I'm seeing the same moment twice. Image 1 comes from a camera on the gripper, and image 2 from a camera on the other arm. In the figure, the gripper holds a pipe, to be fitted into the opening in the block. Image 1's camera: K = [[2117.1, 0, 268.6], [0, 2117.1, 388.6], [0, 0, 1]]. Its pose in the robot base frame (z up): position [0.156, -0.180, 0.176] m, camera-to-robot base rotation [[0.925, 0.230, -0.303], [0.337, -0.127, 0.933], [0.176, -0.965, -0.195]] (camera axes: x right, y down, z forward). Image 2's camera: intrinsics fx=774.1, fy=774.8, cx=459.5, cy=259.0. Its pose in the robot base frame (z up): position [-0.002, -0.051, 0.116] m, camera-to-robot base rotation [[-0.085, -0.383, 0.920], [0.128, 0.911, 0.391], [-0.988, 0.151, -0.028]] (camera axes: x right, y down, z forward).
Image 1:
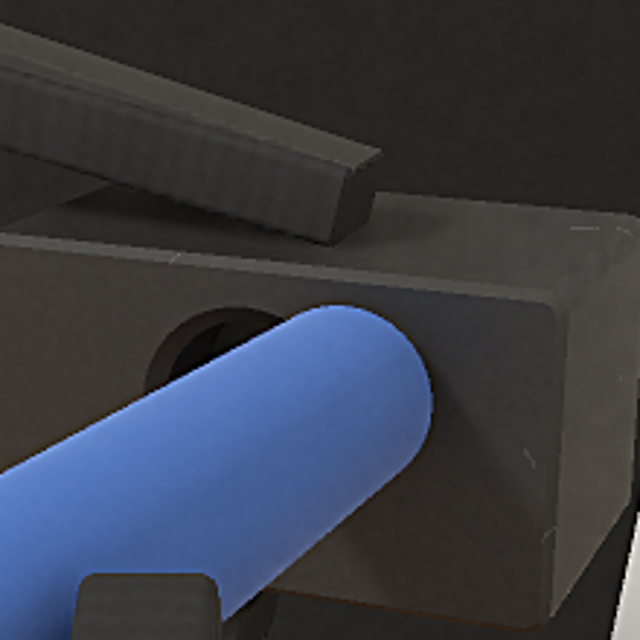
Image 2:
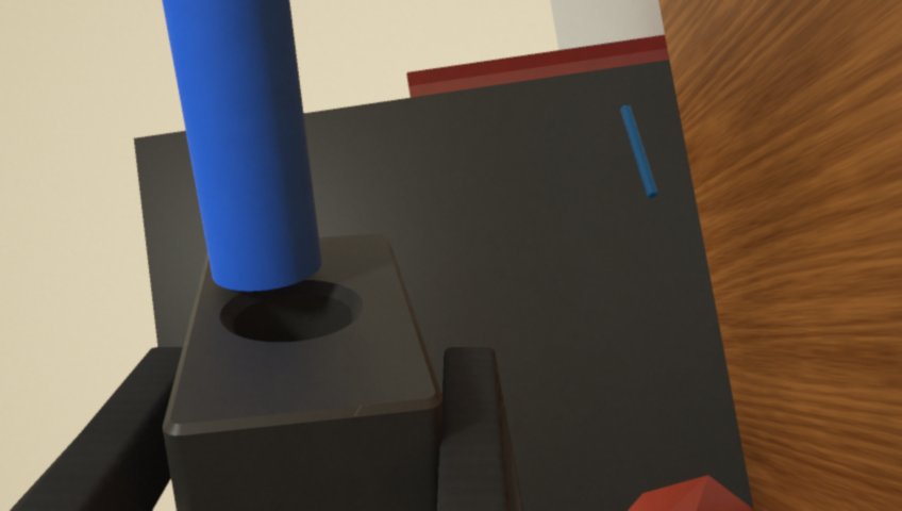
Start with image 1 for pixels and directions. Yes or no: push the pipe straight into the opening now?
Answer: No. Tilt the pipe's rear end 3° toward the bottom of the picture, pivoting on its tip. Move the pipe 9.9 mm to the left and 3.2 mm toward the bottom of the picture. Then push it straight in.
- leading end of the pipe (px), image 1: [341, 398]
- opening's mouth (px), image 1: [244, 415]
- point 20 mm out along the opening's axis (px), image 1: [152, 482]
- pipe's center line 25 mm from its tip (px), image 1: [237, 469]
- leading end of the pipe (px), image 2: [267, 268]
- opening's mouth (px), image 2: [292, 308]
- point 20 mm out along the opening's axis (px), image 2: [281, 170]
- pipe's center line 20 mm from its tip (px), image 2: [248, 137]
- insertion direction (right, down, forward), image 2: [-0.01, 0.92, 0.38]
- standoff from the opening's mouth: 2.2 mm
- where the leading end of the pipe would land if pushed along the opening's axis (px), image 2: [269, 282]
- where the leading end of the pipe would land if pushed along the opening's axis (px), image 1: [350, 391]
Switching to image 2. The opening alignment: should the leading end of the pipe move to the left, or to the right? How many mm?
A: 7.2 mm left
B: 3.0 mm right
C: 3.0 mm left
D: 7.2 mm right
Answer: B
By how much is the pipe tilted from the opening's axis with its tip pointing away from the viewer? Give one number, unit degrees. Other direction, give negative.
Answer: -1
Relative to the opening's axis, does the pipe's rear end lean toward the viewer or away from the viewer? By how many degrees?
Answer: 1° away
